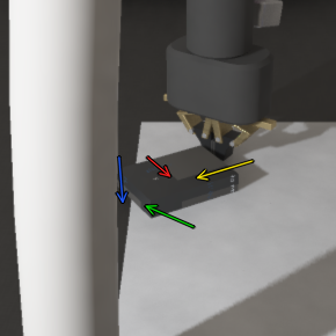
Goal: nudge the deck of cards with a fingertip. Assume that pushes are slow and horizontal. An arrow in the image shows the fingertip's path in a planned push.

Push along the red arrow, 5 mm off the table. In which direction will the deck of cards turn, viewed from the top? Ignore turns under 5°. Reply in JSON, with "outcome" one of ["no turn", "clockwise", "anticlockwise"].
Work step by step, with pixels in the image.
The push goes from (147, 157) to (169, 175).
In the image, it goes mostly right.
The center of mass is at (177, 180).
The push's line passes through the center of mass.
Pushing right, through the center of mass, slides it with almost no turn.
Answer: {"outcome": "no turn"}
